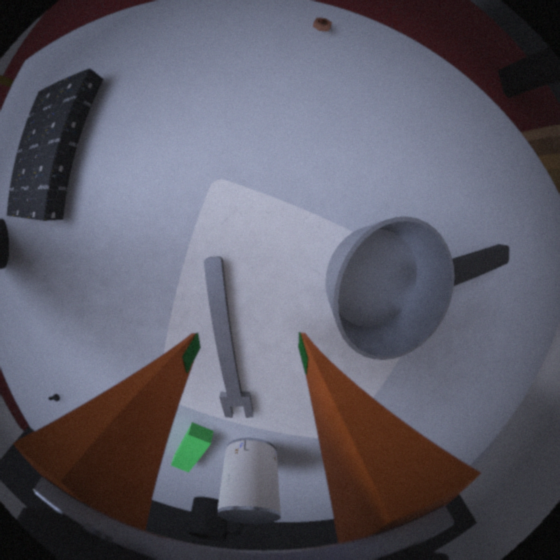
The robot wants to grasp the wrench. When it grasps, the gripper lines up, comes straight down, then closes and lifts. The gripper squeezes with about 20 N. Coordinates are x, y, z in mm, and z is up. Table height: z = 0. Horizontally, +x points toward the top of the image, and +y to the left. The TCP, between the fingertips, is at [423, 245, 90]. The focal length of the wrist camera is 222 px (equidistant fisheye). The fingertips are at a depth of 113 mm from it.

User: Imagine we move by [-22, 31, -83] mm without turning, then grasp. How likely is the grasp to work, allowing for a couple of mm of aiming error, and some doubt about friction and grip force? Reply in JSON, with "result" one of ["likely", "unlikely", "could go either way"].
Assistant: {"result": "could go either way"}
